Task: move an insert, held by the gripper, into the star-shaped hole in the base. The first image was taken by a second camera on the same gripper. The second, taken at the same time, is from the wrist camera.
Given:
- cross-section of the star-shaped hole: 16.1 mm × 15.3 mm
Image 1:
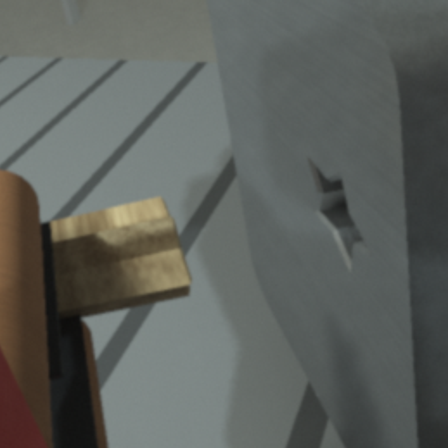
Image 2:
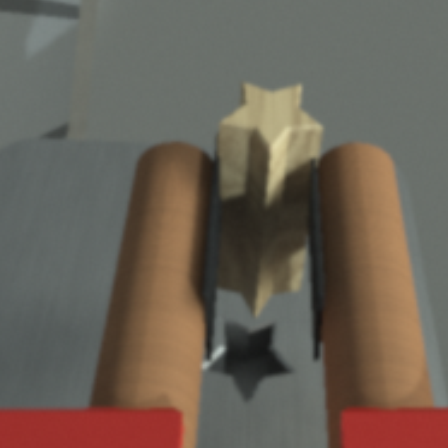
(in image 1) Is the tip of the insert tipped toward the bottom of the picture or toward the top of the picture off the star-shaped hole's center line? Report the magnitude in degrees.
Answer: 0 degrees

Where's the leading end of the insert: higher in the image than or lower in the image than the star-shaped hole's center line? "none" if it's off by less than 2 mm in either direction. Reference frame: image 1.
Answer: none
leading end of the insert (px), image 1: (178, 245)
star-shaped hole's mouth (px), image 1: (335, 212)
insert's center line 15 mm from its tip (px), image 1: (83, 266)
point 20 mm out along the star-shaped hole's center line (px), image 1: (201, 241)
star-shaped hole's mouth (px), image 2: (248, 354)
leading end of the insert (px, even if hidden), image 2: (255, 277)
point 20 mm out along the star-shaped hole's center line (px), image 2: (254, 289)
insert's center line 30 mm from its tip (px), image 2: (267, 156)
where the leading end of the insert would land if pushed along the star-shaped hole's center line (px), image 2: (248, 354)
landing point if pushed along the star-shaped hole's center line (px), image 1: (334, 211)
